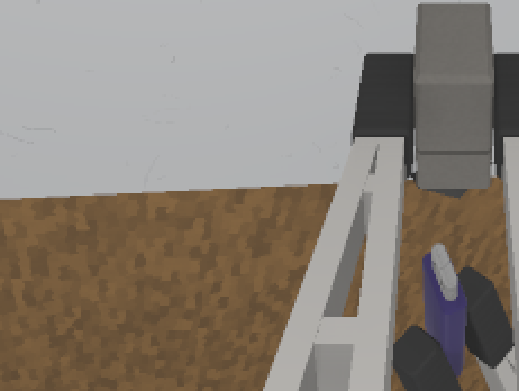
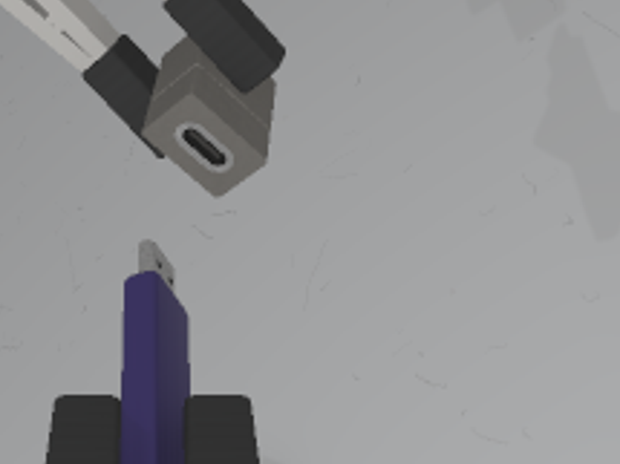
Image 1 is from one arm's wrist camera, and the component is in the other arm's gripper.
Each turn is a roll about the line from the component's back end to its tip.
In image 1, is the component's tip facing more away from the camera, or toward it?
Toward
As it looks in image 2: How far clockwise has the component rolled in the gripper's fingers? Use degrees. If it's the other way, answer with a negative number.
-25
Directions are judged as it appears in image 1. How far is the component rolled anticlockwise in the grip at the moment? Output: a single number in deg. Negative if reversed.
-25
